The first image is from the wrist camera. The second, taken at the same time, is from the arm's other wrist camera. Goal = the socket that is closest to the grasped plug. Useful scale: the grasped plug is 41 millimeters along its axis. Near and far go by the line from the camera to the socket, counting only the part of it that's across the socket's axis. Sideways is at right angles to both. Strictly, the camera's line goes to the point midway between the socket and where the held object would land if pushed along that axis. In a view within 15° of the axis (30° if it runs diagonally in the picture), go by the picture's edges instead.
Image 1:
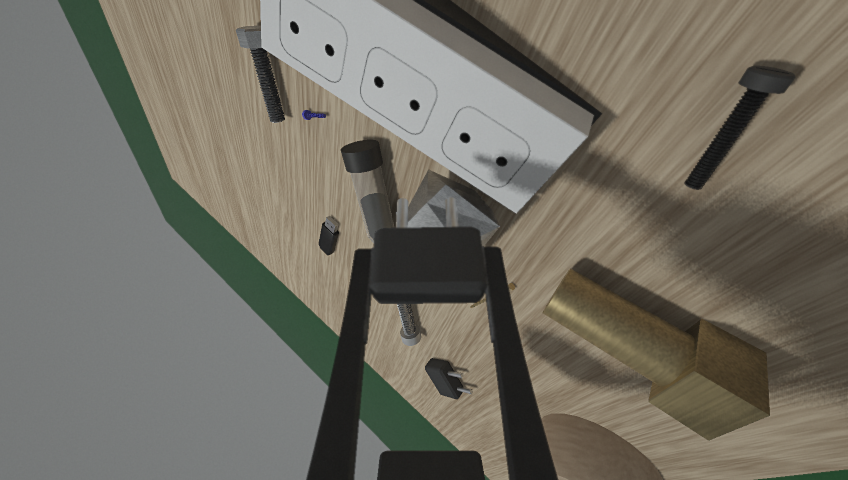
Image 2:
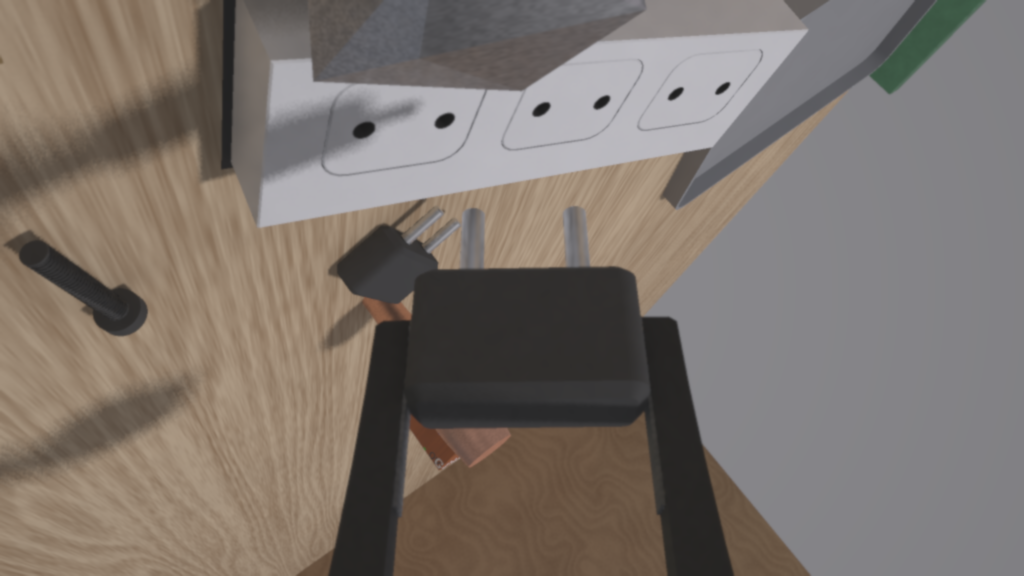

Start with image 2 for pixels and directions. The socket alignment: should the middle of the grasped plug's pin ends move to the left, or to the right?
left
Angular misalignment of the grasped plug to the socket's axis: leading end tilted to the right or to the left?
right
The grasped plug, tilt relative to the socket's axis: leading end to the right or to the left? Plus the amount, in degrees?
22° right
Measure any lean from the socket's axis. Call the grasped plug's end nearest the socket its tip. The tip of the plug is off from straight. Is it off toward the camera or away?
away
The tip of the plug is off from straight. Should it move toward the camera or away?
toward
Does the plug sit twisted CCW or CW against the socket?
It sits twisted 21° CCW.
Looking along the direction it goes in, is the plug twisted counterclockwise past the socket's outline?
Yes.
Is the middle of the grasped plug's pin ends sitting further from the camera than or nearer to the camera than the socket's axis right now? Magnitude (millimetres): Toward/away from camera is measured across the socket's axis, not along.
5.0 mm nearer
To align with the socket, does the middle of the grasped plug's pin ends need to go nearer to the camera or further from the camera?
further
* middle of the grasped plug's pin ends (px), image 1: [426, 200]
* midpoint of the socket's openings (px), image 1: [483, 149]
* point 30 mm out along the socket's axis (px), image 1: [457, 186]
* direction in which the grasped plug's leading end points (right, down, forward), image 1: [0.00, -0.82, 0.57]
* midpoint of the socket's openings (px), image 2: [405, 125]
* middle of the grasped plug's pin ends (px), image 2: [523, 212]
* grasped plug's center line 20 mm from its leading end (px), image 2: [525, 300]
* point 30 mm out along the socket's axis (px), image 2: [464, 236]
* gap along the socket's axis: 34.2 mm
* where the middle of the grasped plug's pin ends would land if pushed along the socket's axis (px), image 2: [449, 83]
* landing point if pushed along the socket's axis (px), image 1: [458, 158]
